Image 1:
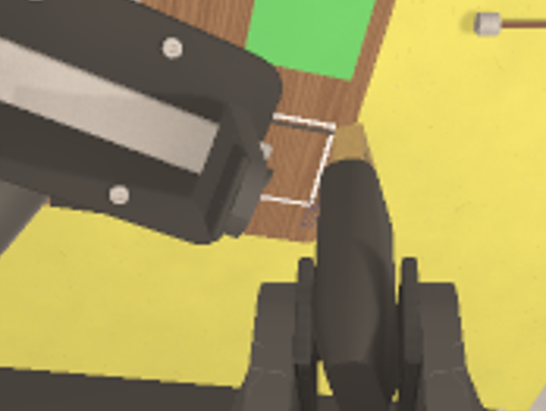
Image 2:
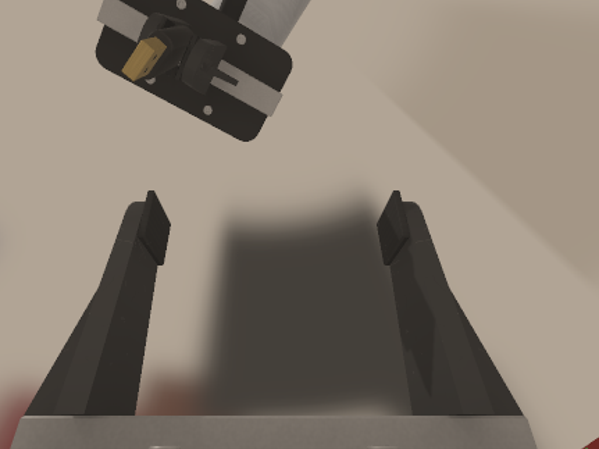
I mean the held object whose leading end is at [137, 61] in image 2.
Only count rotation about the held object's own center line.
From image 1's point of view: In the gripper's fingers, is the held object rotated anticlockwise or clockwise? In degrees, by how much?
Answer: 14° anticlockwise
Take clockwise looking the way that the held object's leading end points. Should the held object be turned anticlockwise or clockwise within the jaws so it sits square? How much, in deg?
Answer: 14° clockwise
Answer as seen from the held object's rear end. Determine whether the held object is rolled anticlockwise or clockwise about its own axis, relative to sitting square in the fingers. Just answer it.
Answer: Anticlockwise
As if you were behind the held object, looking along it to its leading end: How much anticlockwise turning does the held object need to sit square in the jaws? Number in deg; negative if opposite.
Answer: -14
